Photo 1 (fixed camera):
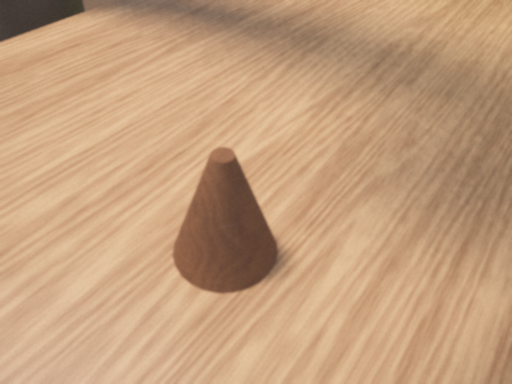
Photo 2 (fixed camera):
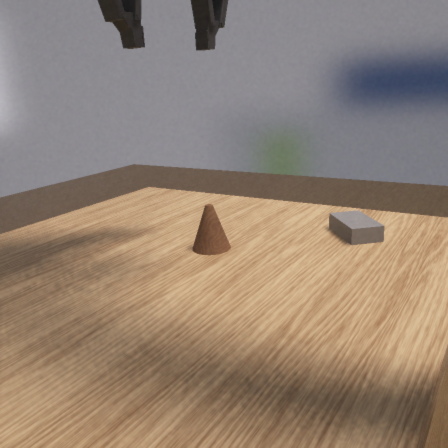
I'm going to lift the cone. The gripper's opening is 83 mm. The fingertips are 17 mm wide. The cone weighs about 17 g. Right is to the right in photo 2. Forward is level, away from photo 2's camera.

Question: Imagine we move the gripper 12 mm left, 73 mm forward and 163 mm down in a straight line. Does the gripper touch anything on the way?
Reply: No.
